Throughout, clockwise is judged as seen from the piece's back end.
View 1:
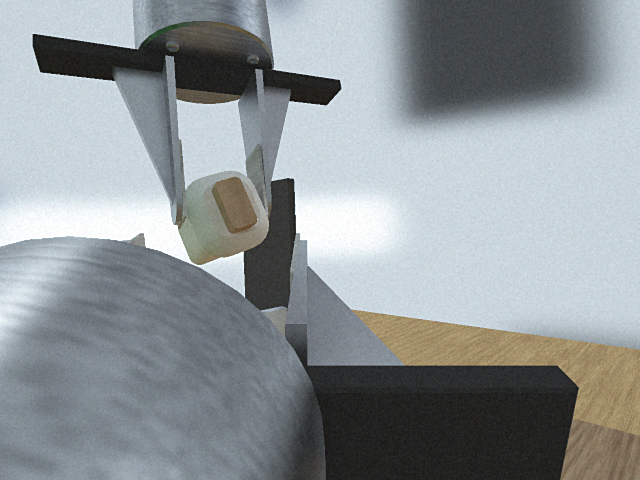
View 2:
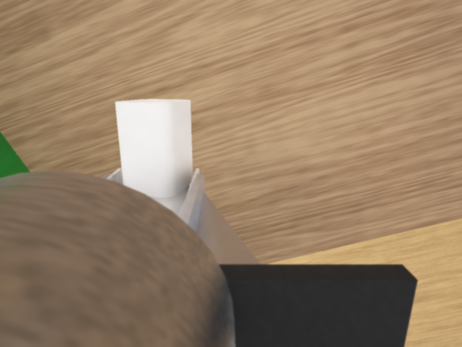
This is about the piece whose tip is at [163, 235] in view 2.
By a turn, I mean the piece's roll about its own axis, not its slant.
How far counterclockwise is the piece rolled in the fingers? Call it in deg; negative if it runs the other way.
-17.4
